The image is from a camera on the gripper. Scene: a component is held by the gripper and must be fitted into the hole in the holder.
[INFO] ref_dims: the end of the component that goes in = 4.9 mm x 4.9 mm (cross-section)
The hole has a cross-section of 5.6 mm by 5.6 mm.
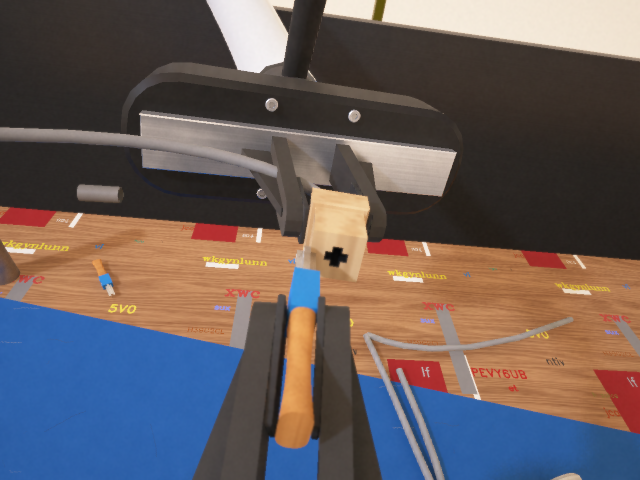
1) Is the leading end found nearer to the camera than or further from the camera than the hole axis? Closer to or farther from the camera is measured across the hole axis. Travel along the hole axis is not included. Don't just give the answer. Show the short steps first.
Leading end at (306, 253), hole at (336, 257)
Gap along the axis ≈ 0.6 mm
Pushed straight in, it lands at (306, 252)
Its miss has a component of 3.3 px nearer to the camera
Scale that way ≈ 3.38 px/mm
Offset = 3.3 / 3.38 = 1.0 mm
So: Nearer
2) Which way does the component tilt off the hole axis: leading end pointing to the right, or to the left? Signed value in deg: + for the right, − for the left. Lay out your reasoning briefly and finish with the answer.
Leading end at (306, 253)
30 mm back along its center line: (300, 337)
If it were straight, that would be at (297, 337)
The difference has a component of 2.7 px to the right
At about 5.36 px/mm, that's 2.7 / 5.36 = 0.5 mm
Its back end leans asin(0.5 / 30) = 1° that way, so its leading end points to the left
So: -1
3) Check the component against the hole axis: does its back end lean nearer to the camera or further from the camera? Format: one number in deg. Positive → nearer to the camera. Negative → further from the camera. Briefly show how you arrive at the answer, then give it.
If it were straight, the component would be seen about 31° from end-on
It's seen about 31° from end-on
Its back end leans 31 - 31 = 0°
So: 0
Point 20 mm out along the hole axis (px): (337, 307)
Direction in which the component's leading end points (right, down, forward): [0.01, -0.49, 0.87]
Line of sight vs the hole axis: 32°
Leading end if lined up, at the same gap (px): (336, 258)
